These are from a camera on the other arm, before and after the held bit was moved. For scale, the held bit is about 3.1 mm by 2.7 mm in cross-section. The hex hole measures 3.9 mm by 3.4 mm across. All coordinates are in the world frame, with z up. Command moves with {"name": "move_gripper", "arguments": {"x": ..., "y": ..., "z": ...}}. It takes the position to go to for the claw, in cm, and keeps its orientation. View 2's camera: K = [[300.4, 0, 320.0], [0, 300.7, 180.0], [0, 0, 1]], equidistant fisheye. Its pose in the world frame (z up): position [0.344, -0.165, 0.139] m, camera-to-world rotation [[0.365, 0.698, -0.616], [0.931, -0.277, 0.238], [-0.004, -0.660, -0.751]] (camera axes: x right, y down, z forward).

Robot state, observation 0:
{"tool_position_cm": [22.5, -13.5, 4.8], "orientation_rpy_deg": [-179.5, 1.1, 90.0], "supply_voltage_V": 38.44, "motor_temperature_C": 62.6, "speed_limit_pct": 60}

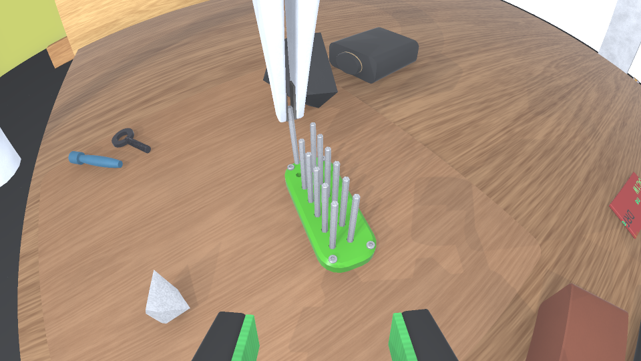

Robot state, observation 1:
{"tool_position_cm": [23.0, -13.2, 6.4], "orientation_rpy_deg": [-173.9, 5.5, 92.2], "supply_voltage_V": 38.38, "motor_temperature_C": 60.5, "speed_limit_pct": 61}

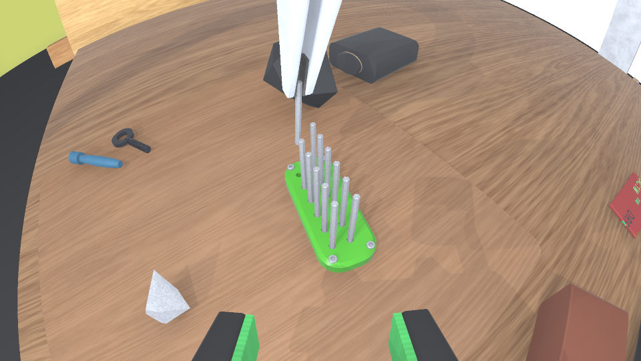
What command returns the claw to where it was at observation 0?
{"name": "move_gripper", "arguments": {"x": 22.5, "y": -13.5, "z": 4.8}}

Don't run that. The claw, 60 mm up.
{"name": "move_gripper", "arguments": {"x": 23.0, "y": -13.2, "z": 12.4}}
